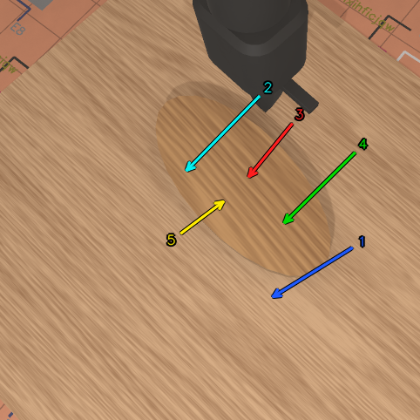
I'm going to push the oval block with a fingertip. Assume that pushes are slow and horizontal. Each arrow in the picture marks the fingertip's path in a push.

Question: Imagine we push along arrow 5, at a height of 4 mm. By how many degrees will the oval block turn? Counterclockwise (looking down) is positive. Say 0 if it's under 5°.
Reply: 0
